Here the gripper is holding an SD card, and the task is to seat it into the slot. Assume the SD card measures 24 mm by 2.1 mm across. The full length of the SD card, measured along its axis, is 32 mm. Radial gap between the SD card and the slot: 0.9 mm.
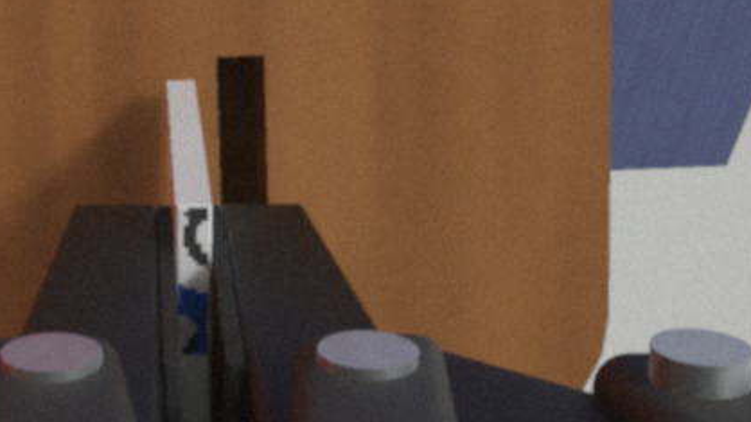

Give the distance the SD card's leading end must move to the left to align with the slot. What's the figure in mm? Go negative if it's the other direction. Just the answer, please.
-5.3

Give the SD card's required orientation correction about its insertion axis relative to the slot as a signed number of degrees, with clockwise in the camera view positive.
-2°

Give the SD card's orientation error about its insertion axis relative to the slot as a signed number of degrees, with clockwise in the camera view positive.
2°

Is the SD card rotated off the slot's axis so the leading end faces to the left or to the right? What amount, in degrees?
0°
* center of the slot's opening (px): (244, 212)
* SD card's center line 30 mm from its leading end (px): (192, 385)
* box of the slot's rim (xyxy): [216, 55, 272, 364]
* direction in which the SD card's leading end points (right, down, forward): [-0.03, -0.17, 0.99]
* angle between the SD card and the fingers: 0°
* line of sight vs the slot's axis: 18°
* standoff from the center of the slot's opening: 3.8 mm
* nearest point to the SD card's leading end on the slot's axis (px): (247, 227)
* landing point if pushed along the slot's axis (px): (179, 214)
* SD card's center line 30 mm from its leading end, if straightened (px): (192, 385)
